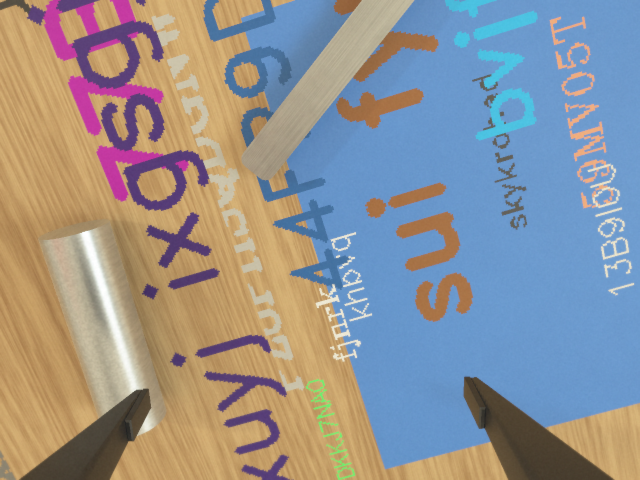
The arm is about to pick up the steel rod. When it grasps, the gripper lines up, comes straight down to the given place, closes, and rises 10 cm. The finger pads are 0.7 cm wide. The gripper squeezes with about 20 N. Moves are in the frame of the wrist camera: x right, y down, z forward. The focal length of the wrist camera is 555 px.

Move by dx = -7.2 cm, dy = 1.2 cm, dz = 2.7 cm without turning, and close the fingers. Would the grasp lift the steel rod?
No
